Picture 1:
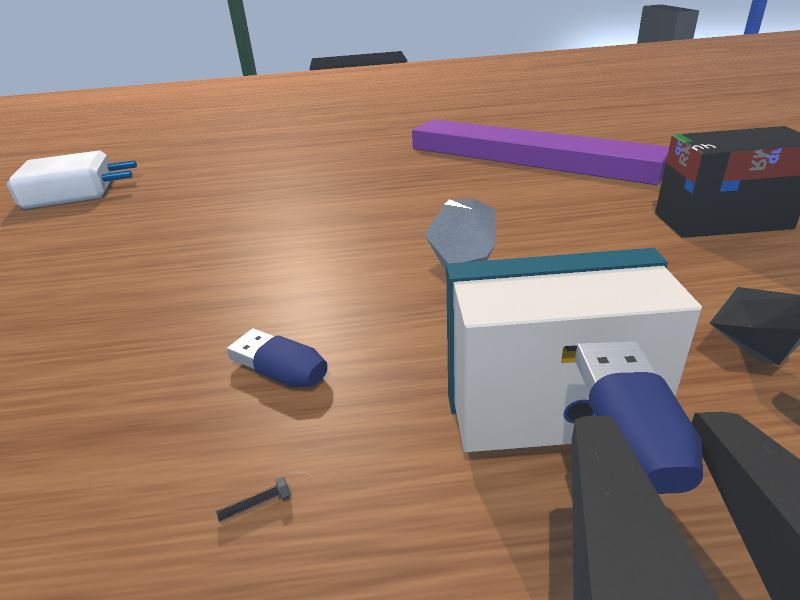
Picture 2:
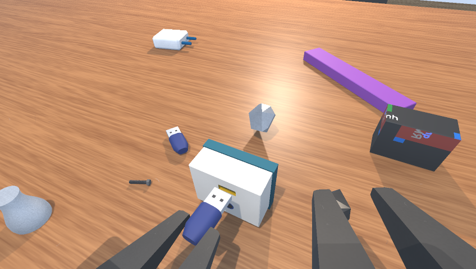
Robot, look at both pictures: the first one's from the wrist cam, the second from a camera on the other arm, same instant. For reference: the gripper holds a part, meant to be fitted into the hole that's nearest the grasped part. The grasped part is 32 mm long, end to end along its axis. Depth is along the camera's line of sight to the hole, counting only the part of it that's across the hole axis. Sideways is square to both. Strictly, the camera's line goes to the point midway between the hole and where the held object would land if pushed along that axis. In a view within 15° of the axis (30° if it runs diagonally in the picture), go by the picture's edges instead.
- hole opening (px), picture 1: (590, 352)
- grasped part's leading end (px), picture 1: (605, 350)
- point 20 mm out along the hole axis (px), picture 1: (627, 420)
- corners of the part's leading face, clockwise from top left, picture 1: (577, 342), (637, 340), (632, 357), (574, 360)
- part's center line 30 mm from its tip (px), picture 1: (666, 469)
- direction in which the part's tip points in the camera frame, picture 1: [0.00, -0.55, 0.84]
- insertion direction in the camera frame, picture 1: [-0.05, -0.55, 0.84]
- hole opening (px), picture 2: (226, 190)
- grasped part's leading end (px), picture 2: (223, 192)
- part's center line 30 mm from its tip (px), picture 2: (191, 236)
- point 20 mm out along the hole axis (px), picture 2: (209, 217)
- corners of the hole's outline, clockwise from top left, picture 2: (218, 184), (235, 191), (235, 196), (218, 188)
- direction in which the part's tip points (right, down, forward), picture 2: [0.50, -0.61, 0.61]
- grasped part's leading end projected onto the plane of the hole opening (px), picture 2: (227, 186)
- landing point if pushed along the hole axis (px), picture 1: (596, 335)

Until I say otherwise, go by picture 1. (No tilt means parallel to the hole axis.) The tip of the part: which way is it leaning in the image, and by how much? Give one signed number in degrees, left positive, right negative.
-2°

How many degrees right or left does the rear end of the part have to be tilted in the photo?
2° right.

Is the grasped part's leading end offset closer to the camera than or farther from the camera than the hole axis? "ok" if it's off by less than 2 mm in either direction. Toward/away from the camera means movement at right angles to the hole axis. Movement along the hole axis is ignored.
closer

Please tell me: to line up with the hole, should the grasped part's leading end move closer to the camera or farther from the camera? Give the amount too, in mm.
farther, 3.6 mm
